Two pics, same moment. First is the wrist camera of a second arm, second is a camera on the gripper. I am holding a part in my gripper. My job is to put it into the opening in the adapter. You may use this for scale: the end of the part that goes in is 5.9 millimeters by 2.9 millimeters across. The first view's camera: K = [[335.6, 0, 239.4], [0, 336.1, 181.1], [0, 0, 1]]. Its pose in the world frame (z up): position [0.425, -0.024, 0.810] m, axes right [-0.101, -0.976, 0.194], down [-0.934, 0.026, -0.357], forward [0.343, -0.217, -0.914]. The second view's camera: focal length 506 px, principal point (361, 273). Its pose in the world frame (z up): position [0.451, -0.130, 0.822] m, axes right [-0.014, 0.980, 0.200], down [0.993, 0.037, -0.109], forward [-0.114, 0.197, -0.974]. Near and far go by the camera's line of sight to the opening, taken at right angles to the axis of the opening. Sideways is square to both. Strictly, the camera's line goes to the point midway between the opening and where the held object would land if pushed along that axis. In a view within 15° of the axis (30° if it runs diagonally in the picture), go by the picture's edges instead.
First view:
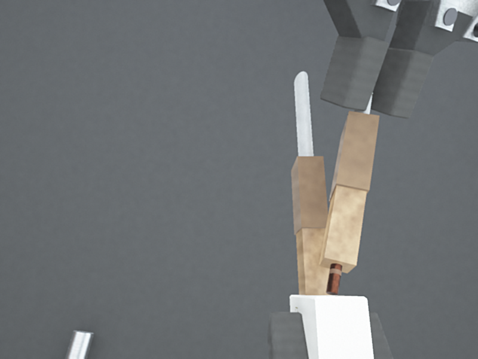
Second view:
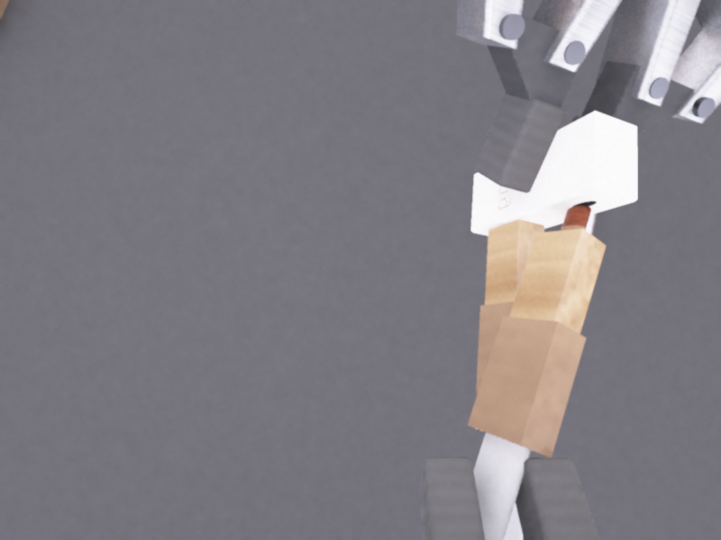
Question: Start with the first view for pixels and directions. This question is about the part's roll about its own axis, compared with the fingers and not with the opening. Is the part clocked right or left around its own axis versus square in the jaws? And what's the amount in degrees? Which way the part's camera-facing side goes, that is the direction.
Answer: left, 32°
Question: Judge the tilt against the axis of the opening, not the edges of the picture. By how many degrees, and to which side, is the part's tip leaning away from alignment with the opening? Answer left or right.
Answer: 14 degrees, left
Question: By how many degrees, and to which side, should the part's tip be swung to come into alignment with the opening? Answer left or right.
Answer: 14 degrees, right
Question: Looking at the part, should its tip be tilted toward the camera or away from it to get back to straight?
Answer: away
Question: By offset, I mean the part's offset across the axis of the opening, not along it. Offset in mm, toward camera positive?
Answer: -1.2 mm
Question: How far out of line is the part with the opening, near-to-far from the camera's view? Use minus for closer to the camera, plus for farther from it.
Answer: +1.2 mm
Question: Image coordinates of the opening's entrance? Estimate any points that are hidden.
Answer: (333, 296)
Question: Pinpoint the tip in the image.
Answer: (331, 293)
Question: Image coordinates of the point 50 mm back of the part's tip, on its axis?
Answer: (358, 127)
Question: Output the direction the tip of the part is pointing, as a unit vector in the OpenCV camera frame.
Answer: [-0.27, 0.89, -0.37]
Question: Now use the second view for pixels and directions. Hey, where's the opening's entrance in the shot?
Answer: (584, 204)
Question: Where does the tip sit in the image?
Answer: (579, 209)
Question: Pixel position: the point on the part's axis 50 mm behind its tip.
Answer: (507, 440)
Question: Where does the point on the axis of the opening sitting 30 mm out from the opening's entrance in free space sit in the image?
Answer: (582, 349)
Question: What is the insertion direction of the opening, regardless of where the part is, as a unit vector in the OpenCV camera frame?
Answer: [0.09, -0.98, 0.19]
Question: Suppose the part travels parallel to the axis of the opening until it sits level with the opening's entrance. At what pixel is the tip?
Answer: (579, 206)
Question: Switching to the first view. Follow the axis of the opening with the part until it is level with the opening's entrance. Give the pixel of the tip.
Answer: (331, 296)
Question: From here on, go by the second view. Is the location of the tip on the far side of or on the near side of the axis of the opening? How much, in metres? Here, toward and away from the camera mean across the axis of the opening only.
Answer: far side, 0.0009 m
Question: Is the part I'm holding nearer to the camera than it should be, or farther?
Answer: It's farther than it should be.
